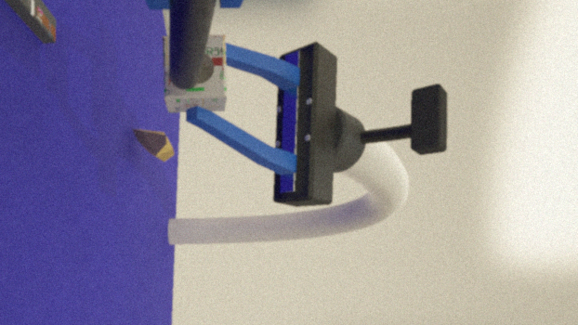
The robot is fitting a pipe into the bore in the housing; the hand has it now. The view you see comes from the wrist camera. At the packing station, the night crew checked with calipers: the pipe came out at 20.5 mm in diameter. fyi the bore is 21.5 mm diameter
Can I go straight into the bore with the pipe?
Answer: Not yet. Swing the pipe's tail end 5 degrees to the left, pivoting on its tip. Move the pipe 9 mm to the right and 7 mm further from the camera. Then guide it straight in.
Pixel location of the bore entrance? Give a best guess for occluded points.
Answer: (198, 67)
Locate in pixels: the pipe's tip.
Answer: (184, 73)
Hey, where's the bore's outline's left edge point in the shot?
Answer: (182, 69)
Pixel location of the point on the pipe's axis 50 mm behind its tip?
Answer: (188, 38)
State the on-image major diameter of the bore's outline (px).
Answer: 32 px
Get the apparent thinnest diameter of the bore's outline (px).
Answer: 32 px
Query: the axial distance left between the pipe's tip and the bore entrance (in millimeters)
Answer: 10 mm
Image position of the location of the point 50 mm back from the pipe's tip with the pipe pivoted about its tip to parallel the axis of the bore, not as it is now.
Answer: (179, 38)
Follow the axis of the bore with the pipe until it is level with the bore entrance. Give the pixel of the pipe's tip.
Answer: (185, 79)
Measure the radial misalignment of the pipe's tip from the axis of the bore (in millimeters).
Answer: 11 mm
